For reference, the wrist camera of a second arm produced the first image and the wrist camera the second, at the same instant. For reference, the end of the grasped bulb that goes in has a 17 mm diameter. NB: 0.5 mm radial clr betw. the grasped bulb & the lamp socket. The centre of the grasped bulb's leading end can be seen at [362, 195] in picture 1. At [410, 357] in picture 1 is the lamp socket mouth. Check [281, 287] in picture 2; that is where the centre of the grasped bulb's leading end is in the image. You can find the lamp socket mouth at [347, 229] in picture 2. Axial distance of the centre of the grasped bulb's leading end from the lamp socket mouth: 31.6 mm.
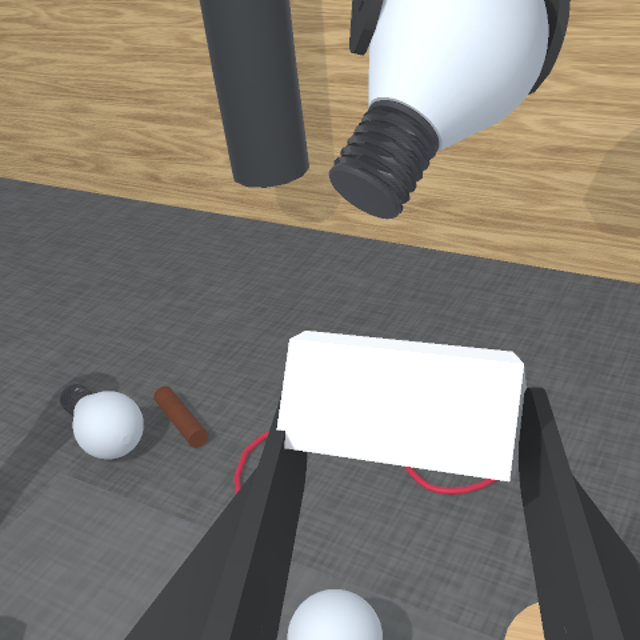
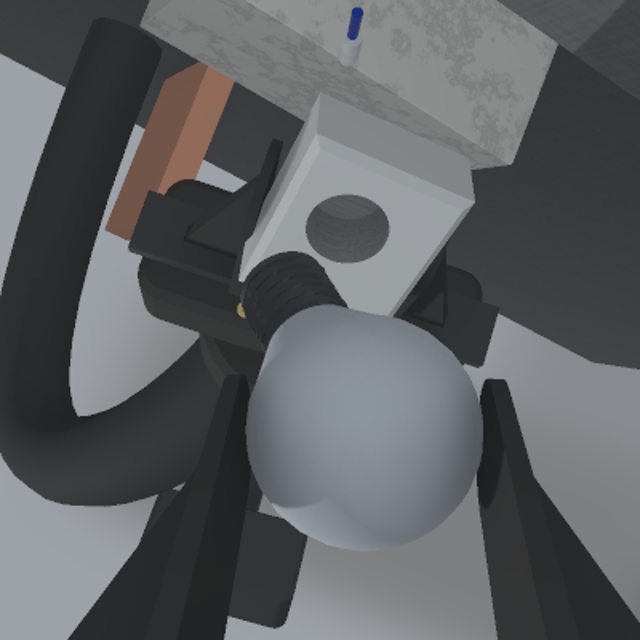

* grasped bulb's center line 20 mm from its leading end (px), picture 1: [412, 114]
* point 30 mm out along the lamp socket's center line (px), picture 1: [431, 200]
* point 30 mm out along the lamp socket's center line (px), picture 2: [343, 321]
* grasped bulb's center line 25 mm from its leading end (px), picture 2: [331, 375]
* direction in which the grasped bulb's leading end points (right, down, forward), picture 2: [-0.31, -0.64, 0.70]
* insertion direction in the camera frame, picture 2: [0.09, -0.69, 0.72]
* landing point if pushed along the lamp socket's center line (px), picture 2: [293, 192]
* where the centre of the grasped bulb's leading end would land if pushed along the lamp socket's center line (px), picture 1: [341, 351]
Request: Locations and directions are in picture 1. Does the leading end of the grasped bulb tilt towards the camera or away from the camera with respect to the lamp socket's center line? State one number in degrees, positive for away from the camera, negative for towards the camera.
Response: -6
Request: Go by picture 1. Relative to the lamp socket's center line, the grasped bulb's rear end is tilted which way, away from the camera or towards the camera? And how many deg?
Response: 6 deg away
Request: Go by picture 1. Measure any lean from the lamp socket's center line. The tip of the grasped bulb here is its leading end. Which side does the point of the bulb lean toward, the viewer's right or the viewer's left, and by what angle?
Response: The viewer's left, 23°
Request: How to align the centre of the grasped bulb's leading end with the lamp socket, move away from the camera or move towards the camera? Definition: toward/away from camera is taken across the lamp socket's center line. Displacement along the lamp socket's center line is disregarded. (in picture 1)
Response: towards
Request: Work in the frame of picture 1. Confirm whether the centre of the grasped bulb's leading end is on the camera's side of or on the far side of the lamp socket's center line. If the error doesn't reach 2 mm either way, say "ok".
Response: far side
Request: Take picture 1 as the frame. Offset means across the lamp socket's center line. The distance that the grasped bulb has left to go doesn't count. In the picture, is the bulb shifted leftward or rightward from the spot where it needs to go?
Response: It's shifted leftward.
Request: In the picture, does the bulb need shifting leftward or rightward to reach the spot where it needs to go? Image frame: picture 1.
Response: It needs shifting rightward.
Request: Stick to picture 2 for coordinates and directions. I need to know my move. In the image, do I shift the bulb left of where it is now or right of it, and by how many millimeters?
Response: Right of it, 12.1 mm
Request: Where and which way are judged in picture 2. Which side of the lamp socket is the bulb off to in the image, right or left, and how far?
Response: Left, 12.1 mm
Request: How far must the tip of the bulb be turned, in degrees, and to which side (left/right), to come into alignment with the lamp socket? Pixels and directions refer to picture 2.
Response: 23 degrees, right
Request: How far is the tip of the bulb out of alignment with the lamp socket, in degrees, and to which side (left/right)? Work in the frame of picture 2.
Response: 23 degrees, left
